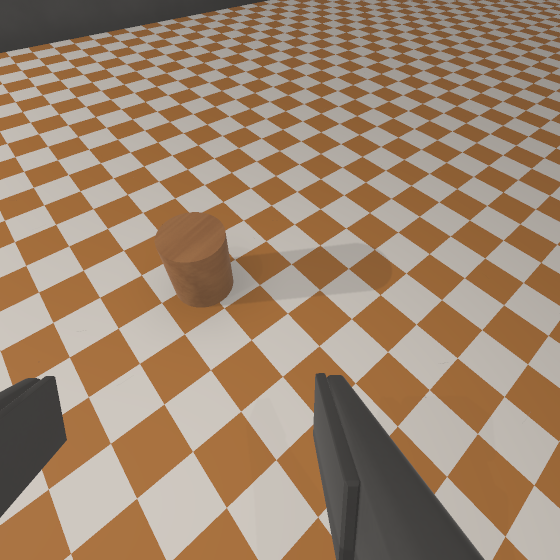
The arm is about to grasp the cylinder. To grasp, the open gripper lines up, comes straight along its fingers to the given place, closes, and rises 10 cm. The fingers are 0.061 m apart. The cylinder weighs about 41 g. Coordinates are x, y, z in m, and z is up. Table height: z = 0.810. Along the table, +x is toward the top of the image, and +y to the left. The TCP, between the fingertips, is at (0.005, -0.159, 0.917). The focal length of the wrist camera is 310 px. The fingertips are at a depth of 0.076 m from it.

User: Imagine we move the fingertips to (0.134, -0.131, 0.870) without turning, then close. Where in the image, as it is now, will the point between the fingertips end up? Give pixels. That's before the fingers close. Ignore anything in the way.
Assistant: (196, 205)

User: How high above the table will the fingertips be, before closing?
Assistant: 0.060 m

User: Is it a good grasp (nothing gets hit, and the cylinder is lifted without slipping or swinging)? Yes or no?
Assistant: No

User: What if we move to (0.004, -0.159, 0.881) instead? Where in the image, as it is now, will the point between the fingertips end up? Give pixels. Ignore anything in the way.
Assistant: (211, 437)

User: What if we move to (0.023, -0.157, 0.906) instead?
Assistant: (200, 352)

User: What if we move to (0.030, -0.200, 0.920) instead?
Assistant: (347, 313)

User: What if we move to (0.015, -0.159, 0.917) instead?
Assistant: (196, 365)

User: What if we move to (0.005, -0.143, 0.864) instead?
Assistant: (176, 442)

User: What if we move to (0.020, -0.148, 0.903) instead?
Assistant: (172, 367)
